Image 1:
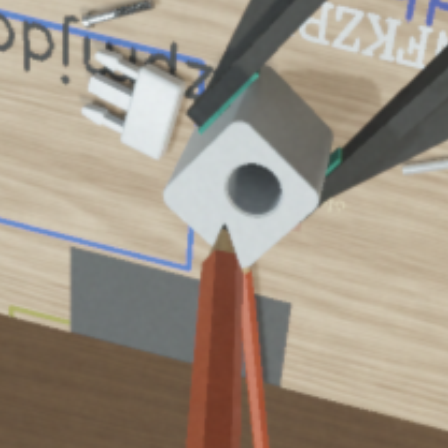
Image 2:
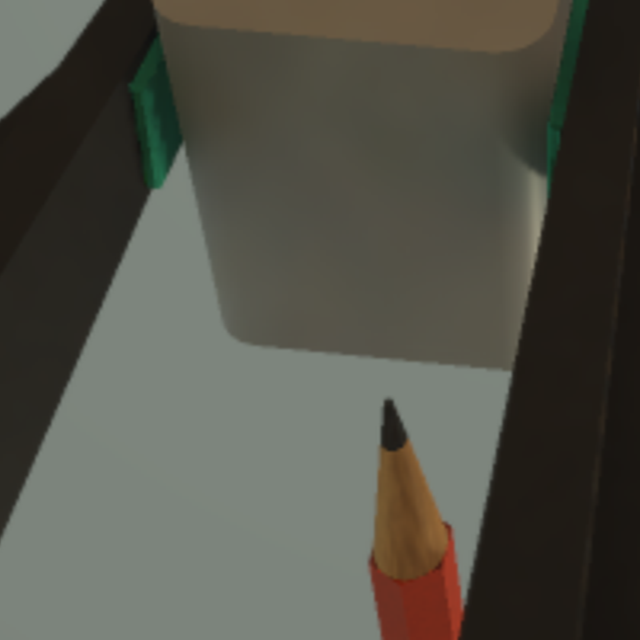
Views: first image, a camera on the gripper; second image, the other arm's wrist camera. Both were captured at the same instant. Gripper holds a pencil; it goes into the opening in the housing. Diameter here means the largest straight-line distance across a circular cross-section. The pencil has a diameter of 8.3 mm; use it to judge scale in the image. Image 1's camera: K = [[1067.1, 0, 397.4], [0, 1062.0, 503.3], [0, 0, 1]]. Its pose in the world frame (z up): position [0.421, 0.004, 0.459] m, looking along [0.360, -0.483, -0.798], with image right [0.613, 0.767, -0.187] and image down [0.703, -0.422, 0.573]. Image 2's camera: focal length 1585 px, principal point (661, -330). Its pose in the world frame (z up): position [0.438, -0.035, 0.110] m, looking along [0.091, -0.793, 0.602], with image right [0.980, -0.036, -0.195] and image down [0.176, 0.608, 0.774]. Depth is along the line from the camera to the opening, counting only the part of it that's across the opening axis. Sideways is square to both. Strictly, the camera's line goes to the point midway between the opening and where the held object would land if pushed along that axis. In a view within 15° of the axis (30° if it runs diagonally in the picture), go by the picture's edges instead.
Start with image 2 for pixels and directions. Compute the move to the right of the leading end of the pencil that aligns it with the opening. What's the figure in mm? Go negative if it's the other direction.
4
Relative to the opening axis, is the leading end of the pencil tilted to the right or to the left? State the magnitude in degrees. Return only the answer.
left, 2°
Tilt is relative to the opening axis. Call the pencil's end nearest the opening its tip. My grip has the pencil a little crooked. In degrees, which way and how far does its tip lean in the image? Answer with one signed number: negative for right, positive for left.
2°
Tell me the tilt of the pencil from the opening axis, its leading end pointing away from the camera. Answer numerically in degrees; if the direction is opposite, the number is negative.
9
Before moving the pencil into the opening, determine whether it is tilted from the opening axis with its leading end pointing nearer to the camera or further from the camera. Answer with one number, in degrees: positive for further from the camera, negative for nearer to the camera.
9
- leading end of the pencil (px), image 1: (224, 225)
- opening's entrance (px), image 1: (254, 190)
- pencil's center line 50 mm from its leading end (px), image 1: (218, 346)
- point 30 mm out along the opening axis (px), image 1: (232, 253)
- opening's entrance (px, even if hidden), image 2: (418, 240)
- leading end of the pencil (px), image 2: (388, 401)
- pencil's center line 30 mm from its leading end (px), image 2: (420, 610)
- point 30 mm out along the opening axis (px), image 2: (436, 437)
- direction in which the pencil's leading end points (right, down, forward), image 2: [-0.03, -0.89, -0.45]
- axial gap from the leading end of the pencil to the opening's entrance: 24 mm
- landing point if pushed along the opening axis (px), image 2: (368, 240)
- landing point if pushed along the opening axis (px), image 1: (242, 176)
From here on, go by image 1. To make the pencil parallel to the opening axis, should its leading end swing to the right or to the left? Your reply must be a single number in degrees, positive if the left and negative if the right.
-7
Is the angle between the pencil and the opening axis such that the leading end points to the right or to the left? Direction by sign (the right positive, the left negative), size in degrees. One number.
-7
